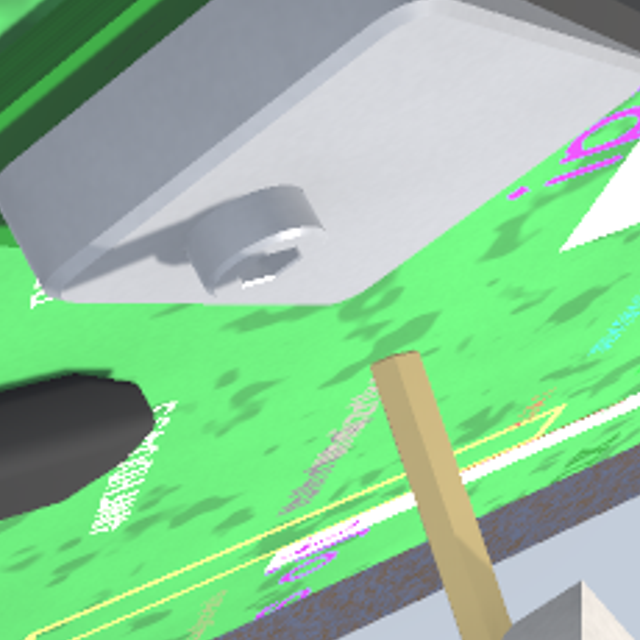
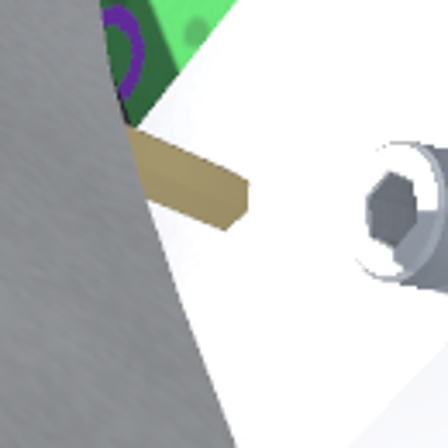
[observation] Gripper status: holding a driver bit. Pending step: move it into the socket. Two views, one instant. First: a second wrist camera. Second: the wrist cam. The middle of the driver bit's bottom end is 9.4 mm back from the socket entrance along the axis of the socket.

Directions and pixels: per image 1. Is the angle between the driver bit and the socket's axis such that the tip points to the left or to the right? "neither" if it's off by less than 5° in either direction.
right

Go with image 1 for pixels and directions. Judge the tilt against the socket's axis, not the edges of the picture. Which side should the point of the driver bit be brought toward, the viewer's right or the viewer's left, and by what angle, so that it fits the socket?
The viewer's left, 9.9°

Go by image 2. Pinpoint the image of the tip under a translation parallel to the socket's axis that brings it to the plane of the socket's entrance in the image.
(343, 224)

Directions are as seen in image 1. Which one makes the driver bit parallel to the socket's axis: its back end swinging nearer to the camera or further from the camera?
nearer

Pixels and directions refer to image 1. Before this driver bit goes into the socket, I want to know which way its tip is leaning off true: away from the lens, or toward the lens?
Toward the lens

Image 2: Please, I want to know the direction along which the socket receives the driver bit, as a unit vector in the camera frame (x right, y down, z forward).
[0.72, 0.29, 0.63]

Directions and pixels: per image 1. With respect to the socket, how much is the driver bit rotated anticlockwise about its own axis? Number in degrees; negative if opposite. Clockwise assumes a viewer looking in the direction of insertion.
-2.1

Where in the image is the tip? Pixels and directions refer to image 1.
(393, 358)

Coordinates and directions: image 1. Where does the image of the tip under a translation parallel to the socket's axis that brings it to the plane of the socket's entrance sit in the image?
(327, 238)

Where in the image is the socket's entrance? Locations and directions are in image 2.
(390, 209)

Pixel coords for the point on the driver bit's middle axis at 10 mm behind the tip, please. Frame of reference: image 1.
(442, 501)

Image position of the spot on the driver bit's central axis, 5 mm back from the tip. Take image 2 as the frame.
(175, 178)

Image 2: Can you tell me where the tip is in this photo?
(229, 201)

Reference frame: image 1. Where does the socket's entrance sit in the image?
(269, 267)

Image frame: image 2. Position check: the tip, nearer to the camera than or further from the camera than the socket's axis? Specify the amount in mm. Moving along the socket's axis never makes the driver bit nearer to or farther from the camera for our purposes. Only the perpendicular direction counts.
3.9 mm further

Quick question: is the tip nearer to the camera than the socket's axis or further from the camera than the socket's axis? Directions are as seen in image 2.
further
